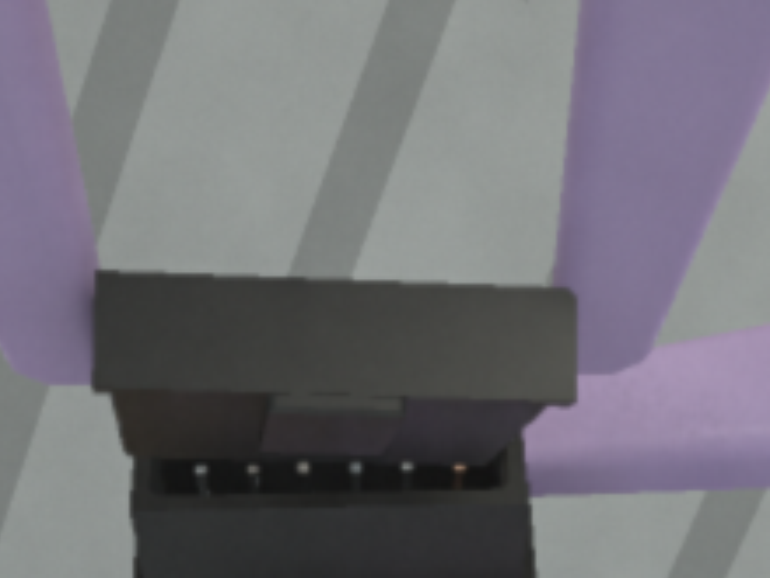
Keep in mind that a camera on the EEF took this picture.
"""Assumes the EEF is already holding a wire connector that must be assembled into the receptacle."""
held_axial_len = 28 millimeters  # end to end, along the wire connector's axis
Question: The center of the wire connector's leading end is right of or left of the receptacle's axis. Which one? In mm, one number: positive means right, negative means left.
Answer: -1

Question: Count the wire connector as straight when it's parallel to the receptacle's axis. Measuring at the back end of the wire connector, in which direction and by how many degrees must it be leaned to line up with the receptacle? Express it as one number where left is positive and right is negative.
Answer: +4.7°

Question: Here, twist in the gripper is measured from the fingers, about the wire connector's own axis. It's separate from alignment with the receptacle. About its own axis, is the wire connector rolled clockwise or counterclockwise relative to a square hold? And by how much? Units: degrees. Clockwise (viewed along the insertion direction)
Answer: clockwise, 1.6°

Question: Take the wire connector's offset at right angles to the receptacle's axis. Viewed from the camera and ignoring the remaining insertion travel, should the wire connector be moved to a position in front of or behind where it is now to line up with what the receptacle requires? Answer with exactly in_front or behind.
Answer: behind

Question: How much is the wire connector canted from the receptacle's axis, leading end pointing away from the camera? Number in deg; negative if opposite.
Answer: 29.0
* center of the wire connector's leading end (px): x=308, y=419
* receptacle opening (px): x=329, y=456
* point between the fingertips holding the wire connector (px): x=331, y=353
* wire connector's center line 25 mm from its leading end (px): x=334, y=348
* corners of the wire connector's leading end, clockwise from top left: x=124, y=370, x=489, y=381, x=489, y=466, x=122, y=457
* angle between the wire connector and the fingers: 29.4°
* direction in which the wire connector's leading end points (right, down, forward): [-0.12, 0.10, 0.99]
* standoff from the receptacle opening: 7 mm
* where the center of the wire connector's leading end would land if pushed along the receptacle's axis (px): x=312, y=472
